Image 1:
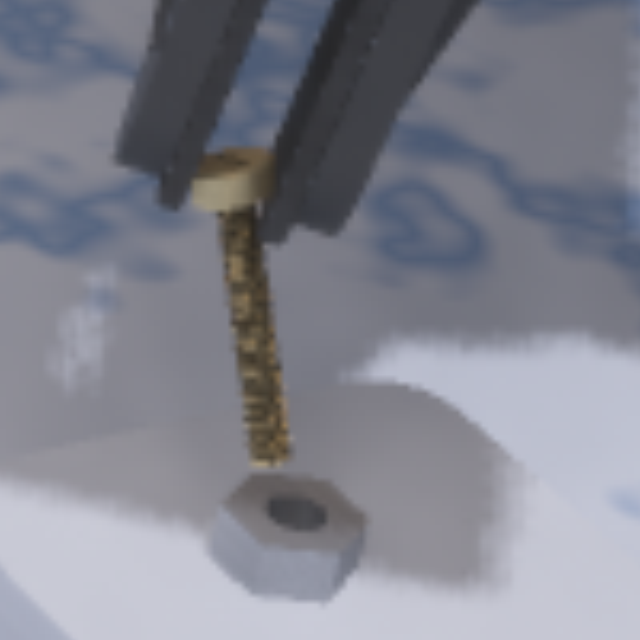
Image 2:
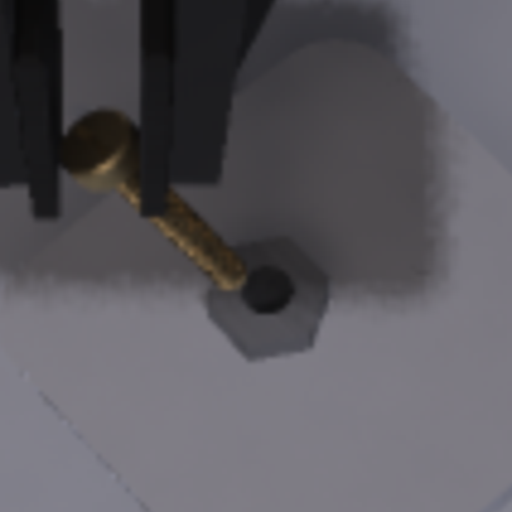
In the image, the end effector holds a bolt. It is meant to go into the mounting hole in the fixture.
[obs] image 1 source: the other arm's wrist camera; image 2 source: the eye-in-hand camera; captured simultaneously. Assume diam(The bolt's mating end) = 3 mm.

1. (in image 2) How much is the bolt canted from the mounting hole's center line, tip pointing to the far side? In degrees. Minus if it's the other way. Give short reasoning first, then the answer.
Tip at [231, 274]
20 mm back along its center line: [107, 153]
If it were straight, that would be at [207, 173]
The difference has a component of 47.9 px to the far side
At about 12.7 px/mm, that's 47.9 / 12.7 = 3.8 mm
Its back end leans asin(3.8 / 20) = 11° that way, so its tip points to the near side
Final answer: -11
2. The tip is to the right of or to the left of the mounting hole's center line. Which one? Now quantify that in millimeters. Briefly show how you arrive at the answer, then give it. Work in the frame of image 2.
Tip at [231, 274], mounting hole at [267, 290]
Gap along the axis ≈ 3.8 mm
Pushed straight in, it lands at [235, 290]
Its miss has a component of 31.1 px left
Scale that way ≈ 12.03 px/mm
Offset = 31.1 / 12.03 = 2.6 mm
Final answer: 2.6 mm left
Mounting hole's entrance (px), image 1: [296, 512]
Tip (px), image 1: [271, 459]
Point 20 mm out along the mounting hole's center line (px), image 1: [365, 266]
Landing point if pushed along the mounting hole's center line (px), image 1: [258, 504]
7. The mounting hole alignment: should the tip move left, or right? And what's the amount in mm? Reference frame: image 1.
2.6 mm right
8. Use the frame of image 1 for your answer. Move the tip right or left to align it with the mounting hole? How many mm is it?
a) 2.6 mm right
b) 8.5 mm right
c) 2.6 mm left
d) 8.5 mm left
a
